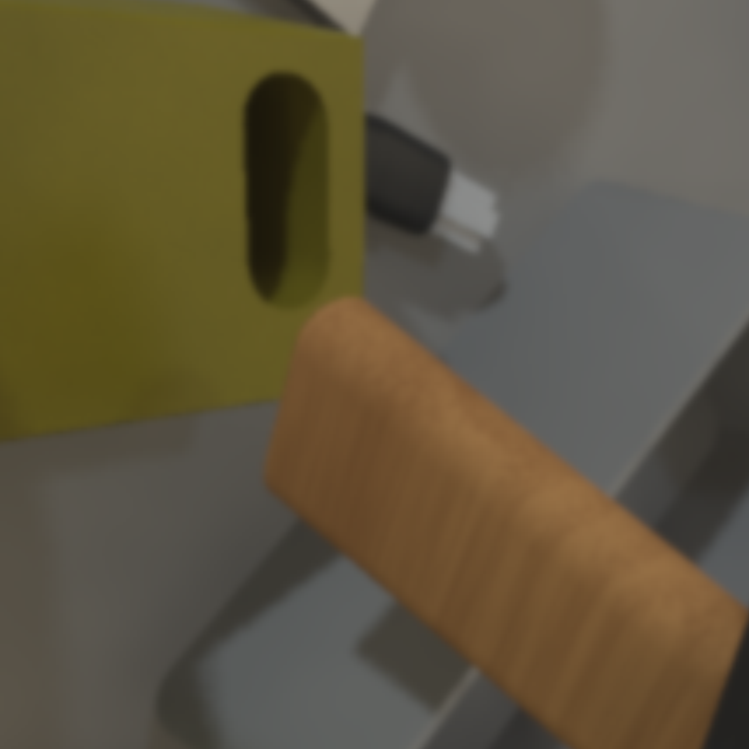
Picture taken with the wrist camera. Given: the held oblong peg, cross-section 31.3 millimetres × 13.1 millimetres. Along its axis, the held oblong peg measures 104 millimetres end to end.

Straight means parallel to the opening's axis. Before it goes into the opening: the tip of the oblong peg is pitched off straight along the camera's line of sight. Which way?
Toward the lens

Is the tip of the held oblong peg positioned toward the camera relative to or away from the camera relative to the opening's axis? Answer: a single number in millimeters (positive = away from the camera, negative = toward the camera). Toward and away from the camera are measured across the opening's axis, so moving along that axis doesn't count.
-6.0

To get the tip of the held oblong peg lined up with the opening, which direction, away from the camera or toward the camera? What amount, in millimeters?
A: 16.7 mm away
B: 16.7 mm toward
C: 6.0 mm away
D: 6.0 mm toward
C

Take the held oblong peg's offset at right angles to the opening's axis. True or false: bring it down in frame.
False
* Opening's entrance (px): (288, 195)
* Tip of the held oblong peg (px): (311, 395)
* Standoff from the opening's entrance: 23.5 mm
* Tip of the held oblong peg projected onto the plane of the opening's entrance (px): (205, 350)
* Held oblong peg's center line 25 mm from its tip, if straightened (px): (440, 449)
